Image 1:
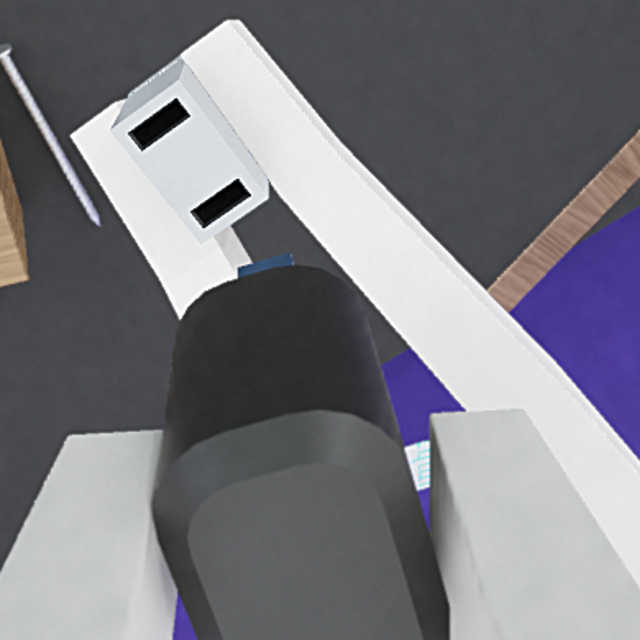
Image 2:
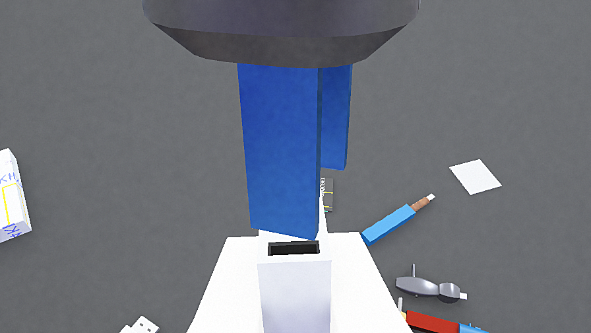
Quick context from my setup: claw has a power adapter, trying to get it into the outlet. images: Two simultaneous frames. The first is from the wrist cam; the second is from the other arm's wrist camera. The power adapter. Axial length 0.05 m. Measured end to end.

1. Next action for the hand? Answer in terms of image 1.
Roll the power adapter 20° counterclockwise, as seen from its back end. Shift the power adapter 11.9 mm left and 12.3 mm to the near side. Then push it straight in.

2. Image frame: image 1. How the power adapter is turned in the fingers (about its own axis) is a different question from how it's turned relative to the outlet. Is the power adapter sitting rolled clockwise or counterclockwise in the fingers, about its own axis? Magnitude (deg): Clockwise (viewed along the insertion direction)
counterclockwise, 13°

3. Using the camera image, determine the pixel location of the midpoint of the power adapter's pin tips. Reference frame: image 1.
(280, 313)

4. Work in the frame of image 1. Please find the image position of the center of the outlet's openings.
(190, 164)

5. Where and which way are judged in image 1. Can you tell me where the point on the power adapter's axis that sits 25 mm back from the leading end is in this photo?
(291, 421)

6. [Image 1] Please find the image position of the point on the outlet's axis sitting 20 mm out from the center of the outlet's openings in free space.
(179, 215)

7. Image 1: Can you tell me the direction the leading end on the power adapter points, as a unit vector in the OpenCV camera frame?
[-0.07, -0.36, 0.93]

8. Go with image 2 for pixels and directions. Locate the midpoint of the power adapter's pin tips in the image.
(303, 195)

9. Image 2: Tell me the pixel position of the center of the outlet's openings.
(292, 221)

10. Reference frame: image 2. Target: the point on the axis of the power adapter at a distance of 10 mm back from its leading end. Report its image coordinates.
(304, 108)

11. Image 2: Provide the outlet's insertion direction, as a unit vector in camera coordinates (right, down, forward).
[0.03, 0.86, 0.51]

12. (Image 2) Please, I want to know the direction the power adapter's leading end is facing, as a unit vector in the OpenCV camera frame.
[0.01, 0.86, 0.52]

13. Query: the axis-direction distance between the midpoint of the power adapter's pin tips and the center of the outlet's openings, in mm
16.9 mm

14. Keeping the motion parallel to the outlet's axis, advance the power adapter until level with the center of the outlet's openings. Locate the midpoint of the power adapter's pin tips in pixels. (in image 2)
(306, 303)

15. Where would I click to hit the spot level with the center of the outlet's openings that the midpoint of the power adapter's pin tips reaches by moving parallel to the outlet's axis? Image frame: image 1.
(277, 260)

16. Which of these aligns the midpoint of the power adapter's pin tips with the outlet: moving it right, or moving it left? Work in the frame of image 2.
left

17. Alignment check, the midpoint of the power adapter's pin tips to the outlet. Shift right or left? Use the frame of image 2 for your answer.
left
